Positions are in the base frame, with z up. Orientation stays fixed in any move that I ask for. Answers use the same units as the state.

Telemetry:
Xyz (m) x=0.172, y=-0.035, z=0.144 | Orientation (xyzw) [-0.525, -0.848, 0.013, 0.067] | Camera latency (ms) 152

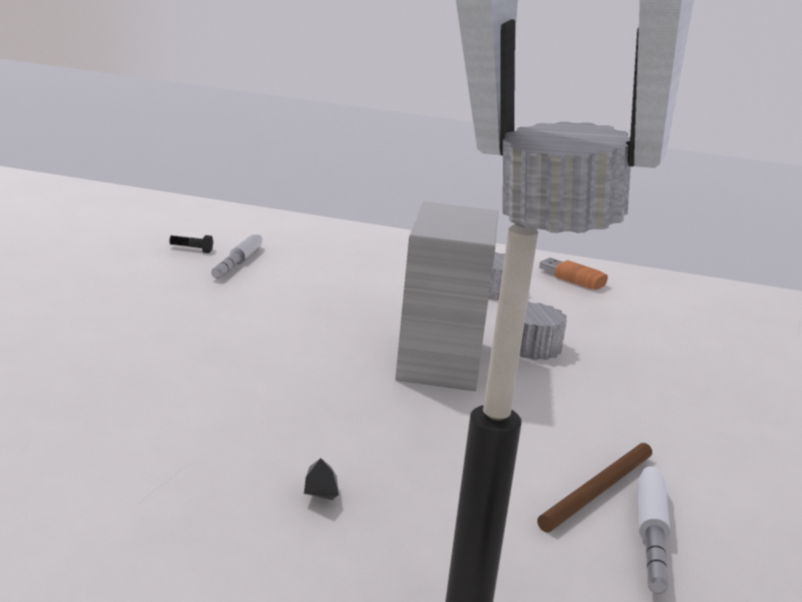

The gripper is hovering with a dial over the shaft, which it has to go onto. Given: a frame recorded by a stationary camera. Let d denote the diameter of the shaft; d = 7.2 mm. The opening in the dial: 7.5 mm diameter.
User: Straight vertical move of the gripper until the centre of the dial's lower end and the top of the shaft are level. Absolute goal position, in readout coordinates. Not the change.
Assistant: x=0.172, y=-0.035, z=0.140
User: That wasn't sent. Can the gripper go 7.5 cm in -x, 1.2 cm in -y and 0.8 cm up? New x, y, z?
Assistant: x=0.097, y=-0.047, z=0.152
